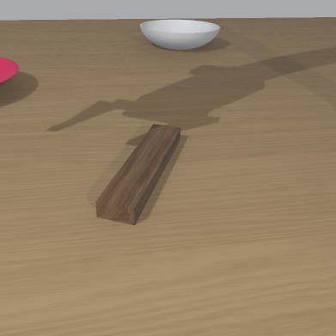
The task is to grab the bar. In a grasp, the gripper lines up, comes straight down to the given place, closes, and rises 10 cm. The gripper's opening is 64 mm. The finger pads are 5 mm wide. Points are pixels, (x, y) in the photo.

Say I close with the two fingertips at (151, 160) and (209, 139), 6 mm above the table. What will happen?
A finger hits the bar on the way in.
